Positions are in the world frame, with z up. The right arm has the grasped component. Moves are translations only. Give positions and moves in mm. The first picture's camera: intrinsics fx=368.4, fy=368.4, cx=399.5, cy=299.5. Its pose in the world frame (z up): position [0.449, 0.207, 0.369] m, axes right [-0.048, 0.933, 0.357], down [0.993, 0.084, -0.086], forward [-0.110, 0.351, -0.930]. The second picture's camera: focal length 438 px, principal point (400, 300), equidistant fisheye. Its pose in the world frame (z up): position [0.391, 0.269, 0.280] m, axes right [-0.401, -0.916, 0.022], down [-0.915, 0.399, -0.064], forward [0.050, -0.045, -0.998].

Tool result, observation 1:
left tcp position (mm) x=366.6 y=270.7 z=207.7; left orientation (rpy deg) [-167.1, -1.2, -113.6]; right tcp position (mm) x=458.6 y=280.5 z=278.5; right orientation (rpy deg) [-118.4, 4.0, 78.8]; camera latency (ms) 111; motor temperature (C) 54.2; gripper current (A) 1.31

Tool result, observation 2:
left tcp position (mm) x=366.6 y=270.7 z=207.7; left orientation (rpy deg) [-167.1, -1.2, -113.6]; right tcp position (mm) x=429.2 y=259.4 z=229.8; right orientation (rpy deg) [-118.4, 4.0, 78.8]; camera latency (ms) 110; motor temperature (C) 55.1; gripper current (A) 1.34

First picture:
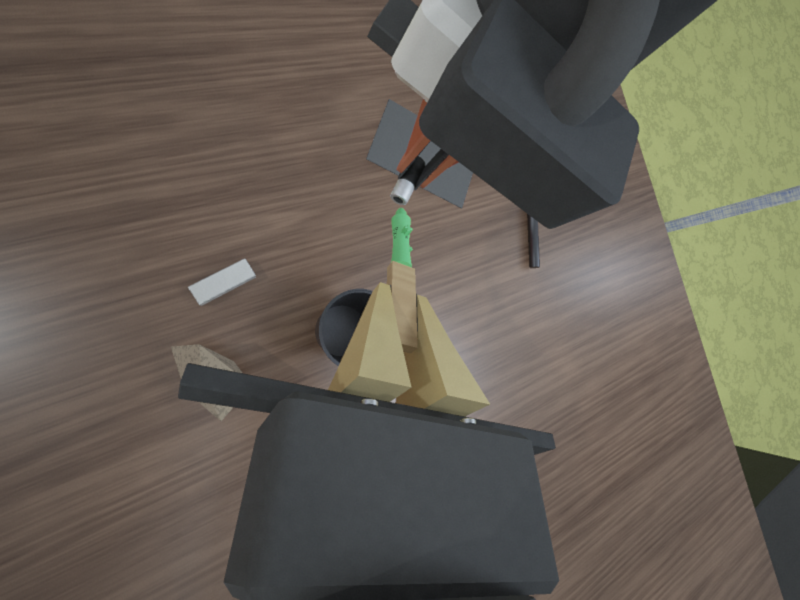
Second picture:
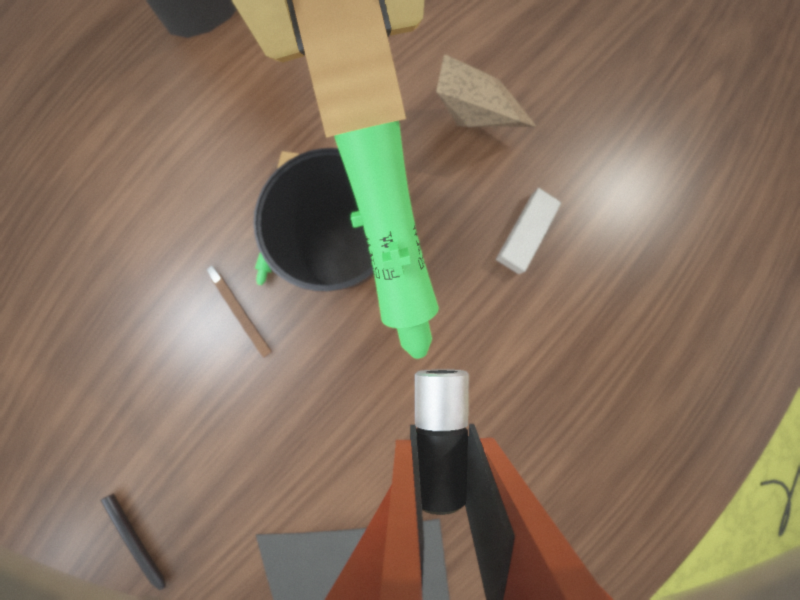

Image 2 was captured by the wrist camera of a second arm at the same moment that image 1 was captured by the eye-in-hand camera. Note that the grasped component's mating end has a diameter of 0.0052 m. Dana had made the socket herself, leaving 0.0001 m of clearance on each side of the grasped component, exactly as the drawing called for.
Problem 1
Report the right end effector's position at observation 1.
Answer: x=458.6 y=280.5 z=278.5
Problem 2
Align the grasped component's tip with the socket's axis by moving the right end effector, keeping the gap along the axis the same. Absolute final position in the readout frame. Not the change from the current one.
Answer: x=427.8 y=256.1 z=231.1
